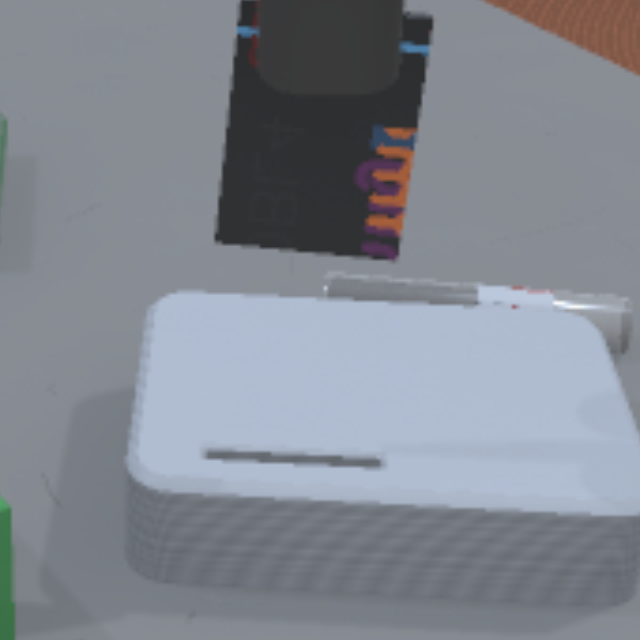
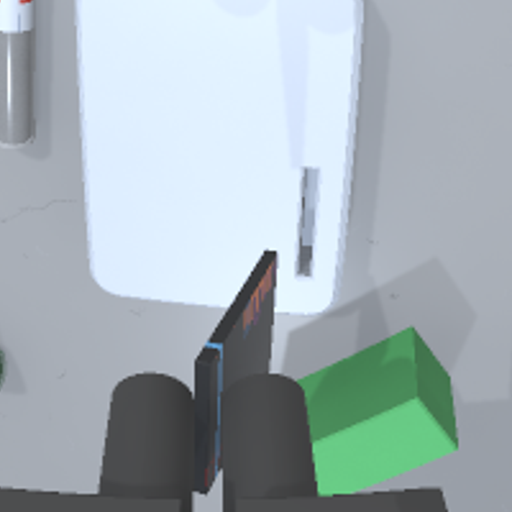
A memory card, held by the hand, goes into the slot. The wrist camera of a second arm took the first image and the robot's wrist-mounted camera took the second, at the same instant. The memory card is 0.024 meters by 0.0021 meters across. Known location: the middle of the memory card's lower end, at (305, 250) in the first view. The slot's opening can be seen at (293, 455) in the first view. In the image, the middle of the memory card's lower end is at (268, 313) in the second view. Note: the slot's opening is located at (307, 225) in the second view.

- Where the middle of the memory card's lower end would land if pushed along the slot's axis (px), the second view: (284, 225)
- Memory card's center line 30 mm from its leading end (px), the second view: (206, 424)
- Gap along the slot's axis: 29.8 mm
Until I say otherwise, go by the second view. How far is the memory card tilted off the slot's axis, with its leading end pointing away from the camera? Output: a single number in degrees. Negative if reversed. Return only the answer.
2
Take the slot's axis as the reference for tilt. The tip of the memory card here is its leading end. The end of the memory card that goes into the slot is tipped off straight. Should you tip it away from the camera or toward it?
toward
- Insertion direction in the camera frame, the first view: [-0.04, 0.86, 0.51]
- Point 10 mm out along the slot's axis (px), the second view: (304, 252)
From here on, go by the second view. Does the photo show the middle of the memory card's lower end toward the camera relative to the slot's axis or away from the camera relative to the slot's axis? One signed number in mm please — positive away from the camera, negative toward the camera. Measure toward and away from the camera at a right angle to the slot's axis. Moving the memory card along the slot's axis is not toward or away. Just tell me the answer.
0.7
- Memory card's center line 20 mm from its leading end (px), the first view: (324, 100)
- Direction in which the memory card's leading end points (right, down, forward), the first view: [-0.10, 0.93, 0.35]
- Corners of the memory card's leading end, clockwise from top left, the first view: (214, 238), (395, 256), (397, 262), (214, 243)
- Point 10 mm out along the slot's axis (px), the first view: (298, 395)
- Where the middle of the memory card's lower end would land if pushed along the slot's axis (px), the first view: (290, 436)
